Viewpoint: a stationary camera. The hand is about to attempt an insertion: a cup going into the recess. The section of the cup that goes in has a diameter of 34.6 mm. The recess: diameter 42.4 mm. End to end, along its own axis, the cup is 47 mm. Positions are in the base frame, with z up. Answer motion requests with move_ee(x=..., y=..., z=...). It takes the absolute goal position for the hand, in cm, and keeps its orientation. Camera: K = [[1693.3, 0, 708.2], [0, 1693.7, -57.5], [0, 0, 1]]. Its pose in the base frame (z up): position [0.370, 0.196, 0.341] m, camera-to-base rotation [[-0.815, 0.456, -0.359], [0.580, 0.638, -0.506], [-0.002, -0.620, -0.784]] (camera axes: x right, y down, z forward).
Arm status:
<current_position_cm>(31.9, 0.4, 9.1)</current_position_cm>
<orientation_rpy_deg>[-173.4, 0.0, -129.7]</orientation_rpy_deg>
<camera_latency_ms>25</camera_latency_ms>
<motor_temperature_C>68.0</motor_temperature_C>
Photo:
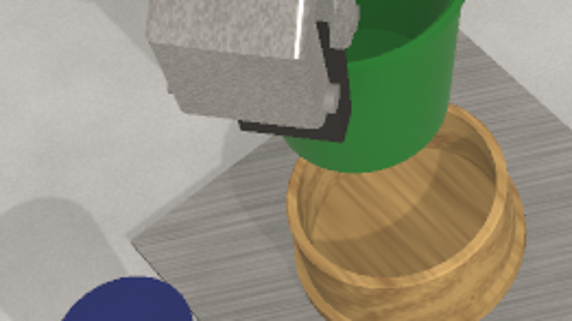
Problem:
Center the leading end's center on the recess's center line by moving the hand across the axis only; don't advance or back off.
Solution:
move_ee(x=31.8, y=0.8, z=9.1)

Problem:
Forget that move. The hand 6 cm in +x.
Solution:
move_ee(x=37.9, y=0.4, z=9.1)
